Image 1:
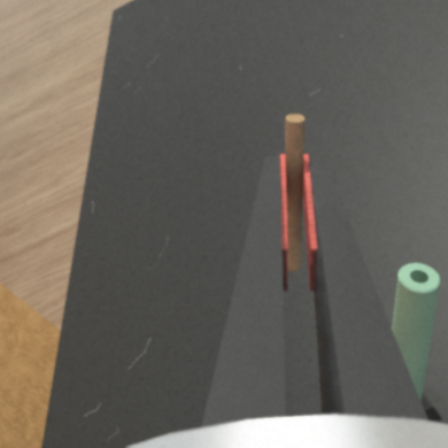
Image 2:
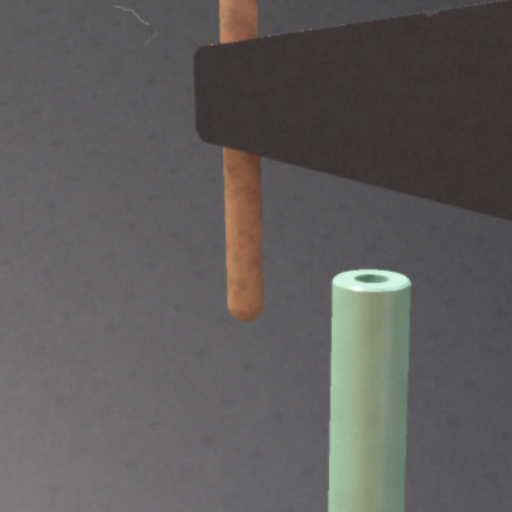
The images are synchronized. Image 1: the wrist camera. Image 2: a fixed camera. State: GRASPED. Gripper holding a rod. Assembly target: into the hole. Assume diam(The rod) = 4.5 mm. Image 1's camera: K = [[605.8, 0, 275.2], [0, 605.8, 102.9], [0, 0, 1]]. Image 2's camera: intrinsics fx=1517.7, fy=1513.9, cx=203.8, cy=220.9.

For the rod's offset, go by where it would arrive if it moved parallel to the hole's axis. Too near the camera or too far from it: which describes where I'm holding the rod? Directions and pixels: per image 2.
Too near the camera.
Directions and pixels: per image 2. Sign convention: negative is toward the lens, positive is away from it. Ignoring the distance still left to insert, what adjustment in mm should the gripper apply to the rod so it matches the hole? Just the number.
29.9
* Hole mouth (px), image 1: [419, 276]
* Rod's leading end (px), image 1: [292, 269]
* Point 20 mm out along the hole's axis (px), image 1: [427, 217]
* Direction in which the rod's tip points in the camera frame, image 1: [0.00, 0.90, 0.43]
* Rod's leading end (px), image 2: [246, 320]
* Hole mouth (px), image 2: [371, 278]
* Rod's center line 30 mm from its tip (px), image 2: [240, 79]
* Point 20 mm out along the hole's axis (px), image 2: [374, 140]
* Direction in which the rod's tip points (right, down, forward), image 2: [0.03, 0.98, 0.20]
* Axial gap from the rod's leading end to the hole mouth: 0.0021 m
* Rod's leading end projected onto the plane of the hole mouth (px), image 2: [246, 337]
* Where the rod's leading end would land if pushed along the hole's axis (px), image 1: [292, 275]
